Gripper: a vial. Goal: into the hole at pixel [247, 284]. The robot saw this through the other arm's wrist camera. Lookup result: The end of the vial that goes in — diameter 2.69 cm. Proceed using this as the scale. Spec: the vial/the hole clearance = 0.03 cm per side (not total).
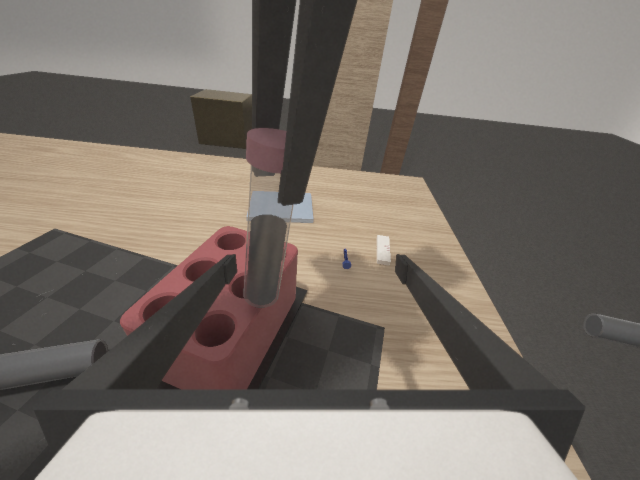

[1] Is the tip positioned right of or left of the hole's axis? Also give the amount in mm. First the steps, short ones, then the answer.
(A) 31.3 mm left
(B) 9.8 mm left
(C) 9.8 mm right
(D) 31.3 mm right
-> Tip at (261, 295), hole at (247, 284)
Gap along the axis ≈ 7.6 mm
Pushed straight in, it lands at (261, 301)
Its miss has a component of 12.2 px right
Scale that way ≈ 1.25 px/mm
Offset = 12.2 / 1.25 = 9.8 mm
Answer: C
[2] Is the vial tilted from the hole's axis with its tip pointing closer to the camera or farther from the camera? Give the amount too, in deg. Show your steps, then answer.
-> If it were straight, the vial would be seen about 41° from end-on
It's seen about 42° from end-on
Its upper end leans 42 - 41 = 1° farther from the camera, so its tip points closer to the camera
Answer: Closer, 1°
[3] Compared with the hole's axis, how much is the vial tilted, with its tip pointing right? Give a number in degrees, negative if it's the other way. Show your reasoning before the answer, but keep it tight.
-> Tip at (261, 295)
50 mm back along its center line: (266, 245)
If it were straight, that would be at (257, 245)
The difference has a component of 8.9 px right
At about 1.51 px/mm, that's 8.9 / 1.51 = 5.9 mm
Its upper end leans asin(5.9 / 50) = 7° that way, so its tip points left
Answer: -7
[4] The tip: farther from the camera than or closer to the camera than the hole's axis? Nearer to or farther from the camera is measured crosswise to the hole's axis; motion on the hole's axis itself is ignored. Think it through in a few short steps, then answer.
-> Tip at (261, 295), hole at (247, 284)
Gap along the axis ≈ 7.6 mm
Pushed straight in, it lands at (261, 301)
Its miss has a component of 18.5 px closer to the camera
Scale that way ≈ 0.93 px/mm
Offset = 18.5 / 0.93 = 19.9 mm
Answer: Closer
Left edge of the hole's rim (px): (230, 286)
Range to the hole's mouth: 24.3 cm
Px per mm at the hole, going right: 1.2
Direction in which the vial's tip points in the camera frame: [-0.20, 0.79, 0.57]
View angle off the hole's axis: 43°
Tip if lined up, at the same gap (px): (247, 278)
